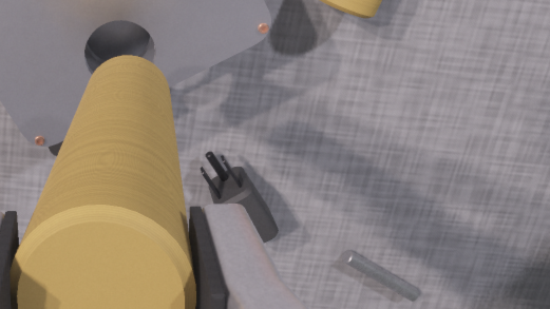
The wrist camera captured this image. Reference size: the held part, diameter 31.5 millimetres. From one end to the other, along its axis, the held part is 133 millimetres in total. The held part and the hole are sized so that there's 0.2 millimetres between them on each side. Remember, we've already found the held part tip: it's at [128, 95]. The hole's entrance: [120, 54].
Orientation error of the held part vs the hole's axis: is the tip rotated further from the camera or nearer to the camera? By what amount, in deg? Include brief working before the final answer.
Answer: If it were straight, the held part would be seen about 25° from end-on
It's seen about 15° from end-on
Its back end leans 25 - 15 = 10° nearer to the camera, so its tip points further from the camera
Answer: 10° further

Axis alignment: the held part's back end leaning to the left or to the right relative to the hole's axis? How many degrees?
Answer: 4° left
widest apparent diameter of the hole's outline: 72 px
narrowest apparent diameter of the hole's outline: 67 px
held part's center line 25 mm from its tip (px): [125, 113]
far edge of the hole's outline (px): [124, 87]
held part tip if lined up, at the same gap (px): [124, 93]
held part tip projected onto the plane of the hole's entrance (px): [123, 56]
